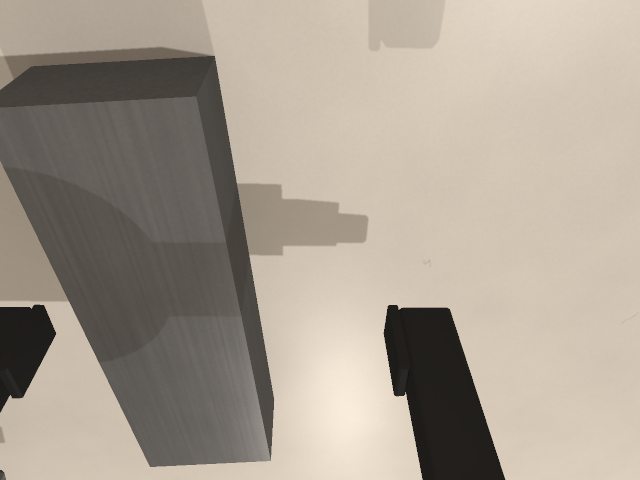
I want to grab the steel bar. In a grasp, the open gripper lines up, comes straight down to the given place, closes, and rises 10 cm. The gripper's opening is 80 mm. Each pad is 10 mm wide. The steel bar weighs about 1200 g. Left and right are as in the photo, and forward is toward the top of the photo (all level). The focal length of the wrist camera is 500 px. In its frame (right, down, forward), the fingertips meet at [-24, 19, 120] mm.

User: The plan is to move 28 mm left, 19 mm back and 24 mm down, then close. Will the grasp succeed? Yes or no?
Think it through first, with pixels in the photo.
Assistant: Open fingertips: [10, 307] and [279, 307]
Their height above the table: 12 mm
Way in: clear.
The fingers overlap it by 14 mm from their tips.
Width at the pads: 43 mm
Once gripped, the pads press on it head-on.
Weight: about 1200 g
Center of mass: [175, 304], 3 mm horizontally from the middle of where it's gripped
The pads can hold that.
Answer: Yes

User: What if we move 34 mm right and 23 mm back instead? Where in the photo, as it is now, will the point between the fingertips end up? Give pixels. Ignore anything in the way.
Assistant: [356, 376]

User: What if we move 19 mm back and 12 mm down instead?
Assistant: [234, 333]

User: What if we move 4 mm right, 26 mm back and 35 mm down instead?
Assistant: [257, 297]
